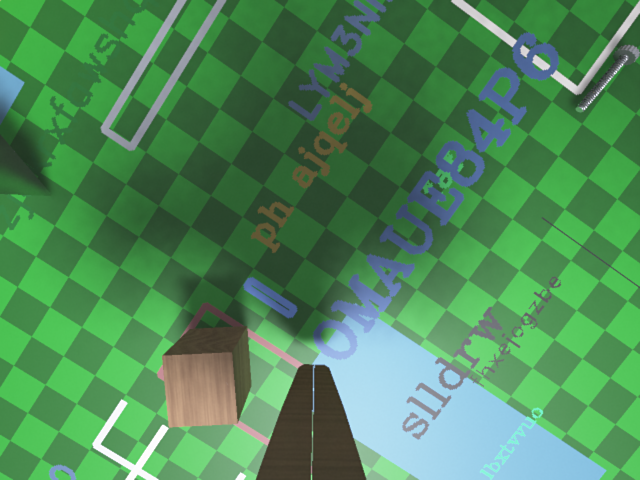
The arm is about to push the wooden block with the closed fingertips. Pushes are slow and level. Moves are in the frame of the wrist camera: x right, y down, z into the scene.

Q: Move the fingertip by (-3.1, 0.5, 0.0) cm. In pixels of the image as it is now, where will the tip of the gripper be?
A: (230, 380)

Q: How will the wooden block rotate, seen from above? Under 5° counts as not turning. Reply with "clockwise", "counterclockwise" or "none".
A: clockwise

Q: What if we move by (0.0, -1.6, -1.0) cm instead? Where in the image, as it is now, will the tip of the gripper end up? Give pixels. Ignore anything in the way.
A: (313, 332)

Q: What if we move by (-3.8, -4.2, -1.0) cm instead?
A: (203, 255)

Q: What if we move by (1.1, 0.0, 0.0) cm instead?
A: (344, 367)

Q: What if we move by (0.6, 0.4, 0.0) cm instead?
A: (331, 377)
